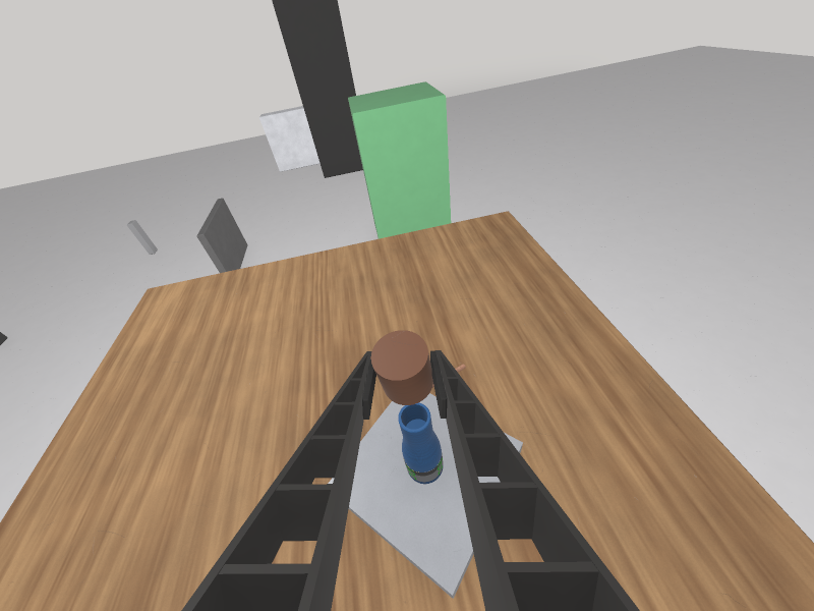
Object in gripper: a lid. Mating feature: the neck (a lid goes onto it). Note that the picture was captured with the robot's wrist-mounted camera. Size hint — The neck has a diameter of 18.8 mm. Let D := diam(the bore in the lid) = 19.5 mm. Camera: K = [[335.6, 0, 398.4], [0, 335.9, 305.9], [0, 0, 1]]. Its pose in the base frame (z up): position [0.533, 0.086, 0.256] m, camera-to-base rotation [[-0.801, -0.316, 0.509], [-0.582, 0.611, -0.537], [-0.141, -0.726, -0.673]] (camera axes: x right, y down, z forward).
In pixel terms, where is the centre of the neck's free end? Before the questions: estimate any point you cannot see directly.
[414, 416]
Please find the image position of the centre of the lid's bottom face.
[408, 381]
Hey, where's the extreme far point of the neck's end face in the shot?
[411, 402]
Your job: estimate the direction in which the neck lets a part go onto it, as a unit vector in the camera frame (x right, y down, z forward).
[0.14, 0.73, 0.67]
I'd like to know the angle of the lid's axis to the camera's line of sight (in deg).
28
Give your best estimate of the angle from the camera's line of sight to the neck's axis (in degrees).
29
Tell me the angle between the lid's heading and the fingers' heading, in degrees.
55
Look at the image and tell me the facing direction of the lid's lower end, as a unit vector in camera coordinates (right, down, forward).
[0.17, 0.63, 0.76]
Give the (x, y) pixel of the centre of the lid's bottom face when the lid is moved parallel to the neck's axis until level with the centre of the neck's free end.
[417, 425]
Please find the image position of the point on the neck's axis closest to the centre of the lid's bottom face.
[404, 371]
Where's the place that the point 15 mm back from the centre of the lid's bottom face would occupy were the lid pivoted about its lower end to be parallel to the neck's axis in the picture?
[403, 361]
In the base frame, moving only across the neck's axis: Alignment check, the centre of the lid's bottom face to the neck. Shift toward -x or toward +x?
+x
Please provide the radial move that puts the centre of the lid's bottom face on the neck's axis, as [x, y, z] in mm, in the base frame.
[4.6, -3.6, 0.0]
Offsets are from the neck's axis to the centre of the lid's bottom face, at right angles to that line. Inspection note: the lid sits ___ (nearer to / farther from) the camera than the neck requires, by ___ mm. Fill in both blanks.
Nearer to, 6 mm
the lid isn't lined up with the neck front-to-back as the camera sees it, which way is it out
forward, toward the camera
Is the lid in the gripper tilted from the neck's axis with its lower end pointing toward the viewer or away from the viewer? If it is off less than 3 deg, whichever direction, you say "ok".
away
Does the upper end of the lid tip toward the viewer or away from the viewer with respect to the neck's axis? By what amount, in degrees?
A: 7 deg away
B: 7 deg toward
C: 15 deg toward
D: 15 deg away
B
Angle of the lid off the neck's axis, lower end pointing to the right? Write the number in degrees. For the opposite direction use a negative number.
3
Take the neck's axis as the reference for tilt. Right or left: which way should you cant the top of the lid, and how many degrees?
Right, 3 degrees
